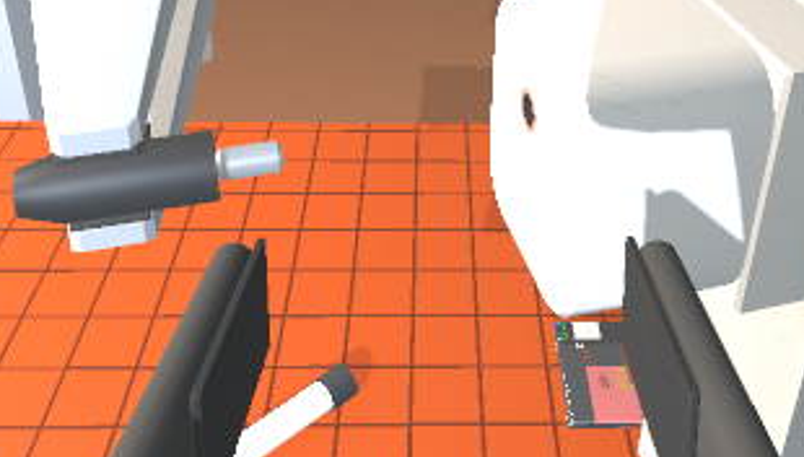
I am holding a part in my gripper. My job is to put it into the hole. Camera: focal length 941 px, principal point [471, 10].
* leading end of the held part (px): [282, 155]
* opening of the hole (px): [528, 110]
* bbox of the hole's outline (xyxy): [522, 93, 534, 126]
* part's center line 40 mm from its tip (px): [30, 192]
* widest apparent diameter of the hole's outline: 33 px
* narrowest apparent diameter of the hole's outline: 10 px
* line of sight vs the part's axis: 87°
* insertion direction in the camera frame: [0.96, -0.10, 0.27]
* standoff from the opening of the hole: 44 mm
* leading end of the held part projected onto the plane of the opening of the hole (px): [526, 120]
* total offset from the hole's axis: 3 mm
